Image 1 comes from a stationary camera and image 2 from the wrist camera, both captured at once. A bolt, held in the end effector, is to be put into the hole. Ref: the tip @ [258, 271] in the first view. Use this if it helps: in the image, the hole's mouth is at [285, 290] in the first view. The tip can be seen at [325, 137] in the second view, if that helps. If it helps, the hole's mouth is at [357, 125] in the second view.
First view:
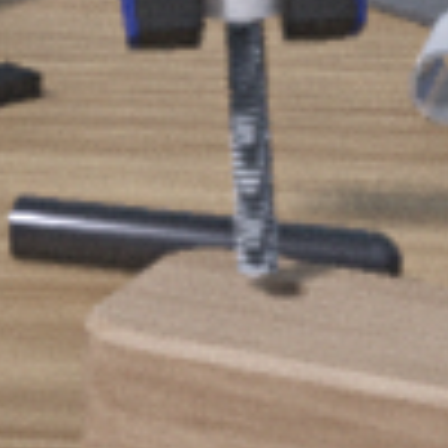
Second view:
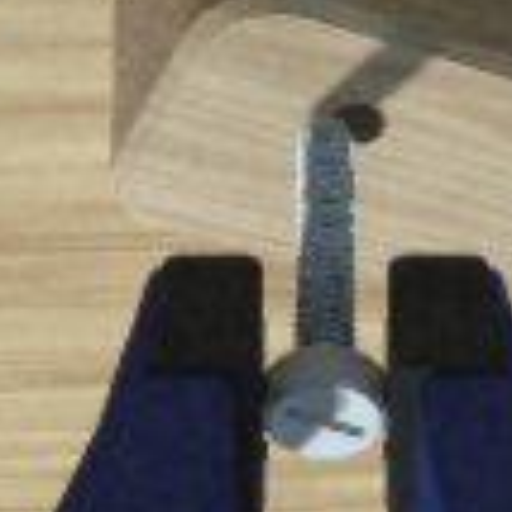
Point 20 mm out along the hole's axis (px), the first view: [289, 149]
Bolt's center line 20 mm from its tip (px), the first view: [250, 127]
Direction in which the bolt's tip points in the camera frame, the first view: [0.06, 1.00, 0.03]
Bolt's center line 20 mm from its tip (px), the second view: [325, 266]
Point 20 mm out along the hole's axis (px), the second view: [375, 264]
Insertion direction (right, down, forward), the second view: [-0.08, -0.74, 0.67]
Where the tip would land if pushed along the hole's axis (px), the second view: [323, 121]
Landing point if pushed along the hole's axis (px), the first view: [258, 287]
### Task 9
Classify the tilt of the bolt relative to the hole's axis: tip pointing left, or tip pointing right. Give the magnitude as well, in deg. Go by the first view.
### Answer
5 degrees right
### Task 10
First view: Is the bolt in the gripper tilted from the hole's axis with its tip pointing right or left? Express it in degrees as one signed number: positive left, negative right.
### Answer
-5
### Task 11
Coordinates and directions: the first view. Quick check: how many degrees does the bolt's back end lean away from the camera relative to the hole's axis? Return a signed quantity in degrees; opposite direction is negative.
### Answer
6
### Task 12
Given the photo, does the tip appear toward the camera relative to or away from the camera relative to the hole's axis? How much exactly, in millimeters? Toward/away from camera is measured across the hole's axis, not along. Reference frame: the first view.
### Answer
0.6 mm away
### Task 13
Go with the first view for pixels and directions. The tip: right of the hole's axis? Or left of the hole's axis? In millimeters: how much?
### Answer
3.8 mm left
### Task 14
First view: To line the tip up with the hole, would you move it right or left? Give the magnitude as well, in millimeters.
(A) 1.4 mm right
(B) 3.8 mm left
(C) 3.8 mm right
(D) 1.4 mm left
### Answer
C
